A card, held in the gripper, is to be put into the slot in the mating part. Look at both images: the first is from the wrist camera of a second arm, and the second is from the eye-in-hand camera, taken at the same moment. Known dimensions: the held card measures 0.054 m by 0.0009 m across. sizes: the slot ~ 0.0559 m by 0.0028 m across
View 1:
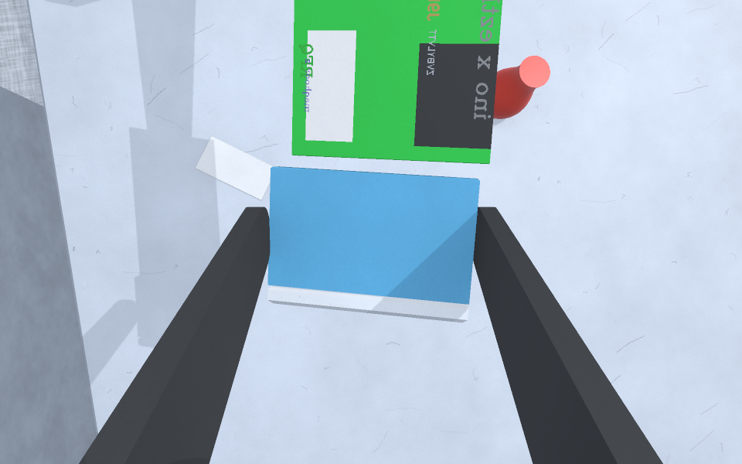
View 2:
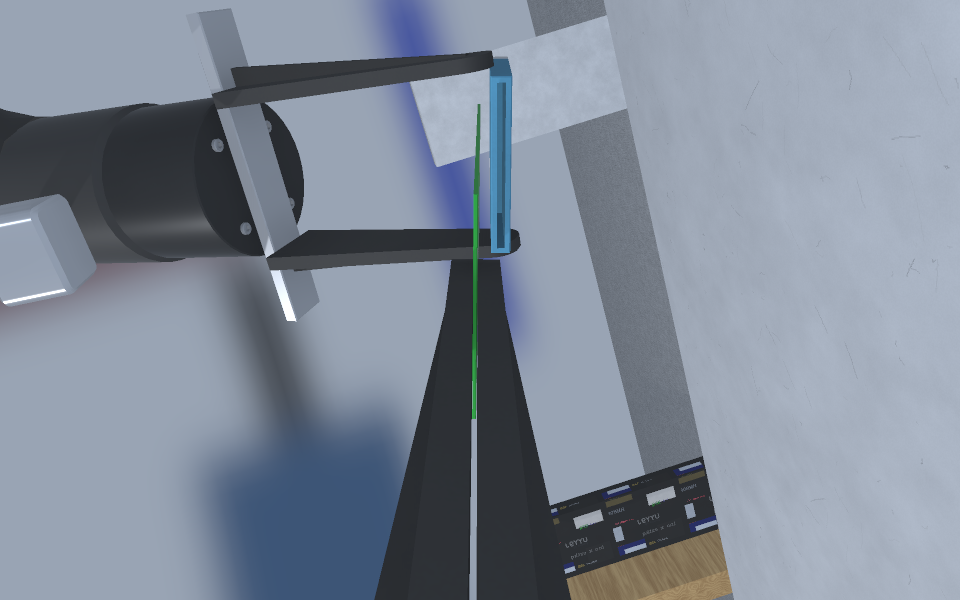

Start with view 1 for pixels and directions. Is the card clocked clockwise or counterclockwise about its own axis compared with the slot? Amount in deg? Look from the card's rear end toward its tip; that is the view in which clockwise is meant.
clockwise, 1°

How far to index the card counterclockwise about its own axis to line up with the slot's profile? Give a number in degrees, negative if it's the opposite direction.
1

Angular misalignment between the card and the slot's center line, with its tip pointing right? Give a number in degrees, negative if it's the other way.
1

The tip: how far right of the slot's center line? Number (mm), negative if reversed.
4

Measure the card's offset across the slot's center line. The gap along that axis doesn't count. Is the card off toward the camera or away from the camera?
toward the camera

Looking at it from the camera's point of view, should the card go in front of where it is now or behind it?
behind
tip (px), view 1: (387, 159)
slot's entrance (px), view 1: (373, 172)
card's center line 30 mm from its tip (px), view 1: (393, 43)
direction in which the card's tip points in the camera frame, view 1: [-0.04, 0.99, 0.16]
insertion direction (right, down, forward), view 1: [-0.05, 0.99, 0.15]
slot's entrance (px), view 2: (501, 170)
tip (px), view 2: (478, 188)
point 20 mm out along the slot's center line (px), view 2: (502, 190)
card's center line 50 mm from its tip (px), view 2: (476, 249)
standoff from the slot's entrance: 4 mm
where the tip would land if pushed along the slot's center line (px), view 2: (478, 184)
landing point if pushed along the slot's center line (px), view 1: (386, 174)

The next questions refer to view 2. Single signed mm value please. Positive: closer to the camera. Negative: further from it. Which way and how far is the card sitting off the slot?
-4

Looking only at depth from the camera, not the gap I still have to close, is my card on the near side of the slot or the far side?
It's on the far side.
